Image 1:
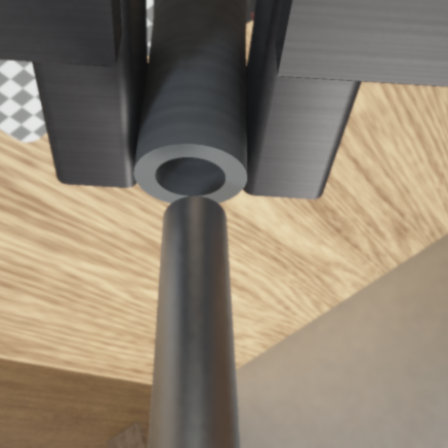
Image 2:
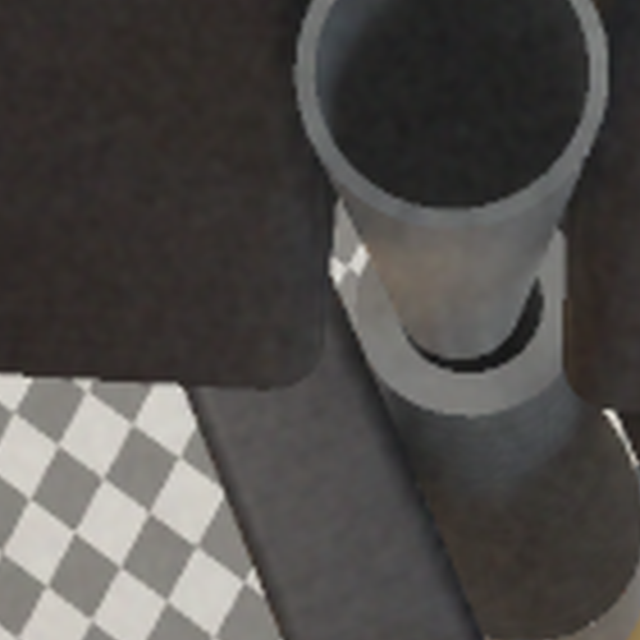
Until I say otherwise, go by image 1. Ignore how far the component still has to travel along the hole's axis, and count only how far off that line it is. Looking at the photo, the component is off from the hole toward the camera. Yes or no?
Yes

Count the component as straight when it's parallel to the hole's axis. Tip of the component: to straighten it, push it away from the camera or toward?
Toward

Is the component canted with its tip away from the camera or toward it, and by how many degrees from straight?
Tip away from the camera, 17°

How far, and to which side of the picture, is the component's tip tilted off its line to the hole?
2° to the left

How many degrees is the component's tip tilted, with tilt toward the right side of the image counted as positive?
-2°

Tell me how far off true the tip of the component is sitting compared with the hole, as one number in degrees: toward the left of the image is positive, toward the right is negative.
2°

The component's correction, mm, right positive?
-1 mm
